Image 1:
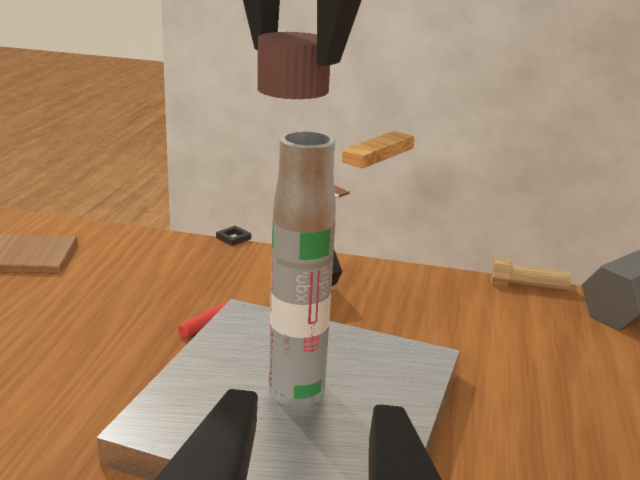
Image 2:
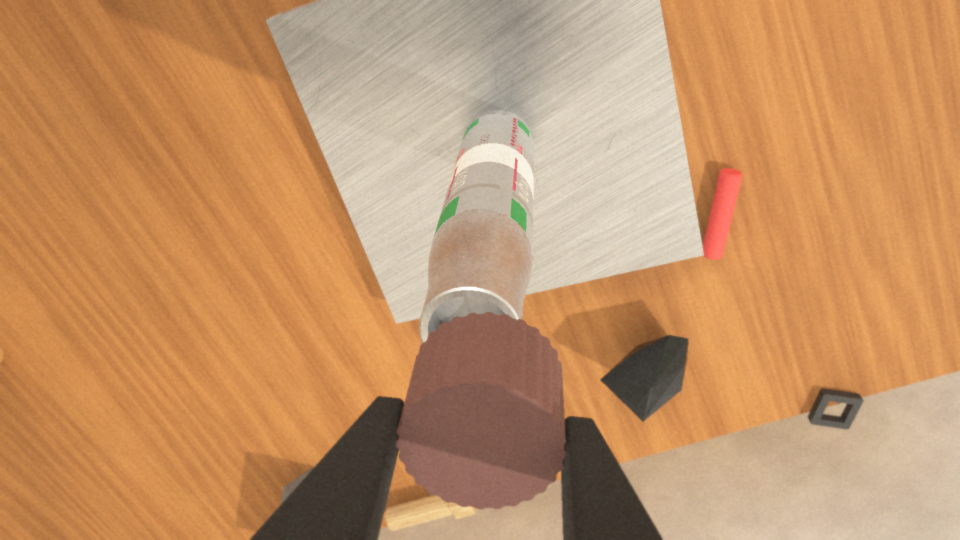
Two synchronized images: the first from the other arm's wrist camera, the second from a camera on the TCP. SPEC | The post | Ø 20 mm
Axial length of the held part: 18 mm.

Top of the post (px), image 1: (307, 138)
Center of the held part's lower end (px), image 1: (293, 90)
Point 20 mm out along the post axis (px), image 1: (309, 83)
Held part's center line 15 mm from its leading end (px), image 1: (294, 46)
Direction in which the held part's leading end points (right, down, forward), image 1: [-0.04, 0.90, 0.43]
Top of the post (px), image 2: (469, 332)
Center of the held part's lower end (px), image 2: (488, 374)
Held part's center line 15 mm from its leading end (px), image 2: (481, 436)
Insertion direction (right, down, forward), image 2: [0.07, -0.49, 0.87]
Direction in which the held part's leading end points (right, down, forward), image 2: [0.07, -0.49, 0.87]
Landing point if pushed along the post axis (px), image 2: (493, 318)
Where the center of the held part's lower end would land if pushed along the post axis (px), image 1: (291, 137)
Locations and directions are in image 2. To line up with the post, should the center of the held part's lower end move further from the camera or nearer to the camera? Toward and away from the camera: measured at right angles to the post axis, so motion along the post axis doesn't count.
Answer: Further
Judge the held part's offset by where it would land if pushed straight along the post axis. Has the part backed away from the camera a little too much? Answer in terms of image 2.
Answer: No
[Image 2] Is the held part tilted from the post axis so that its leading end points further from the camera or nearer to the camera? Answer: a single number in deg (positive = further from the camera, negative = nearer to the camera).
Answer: 0
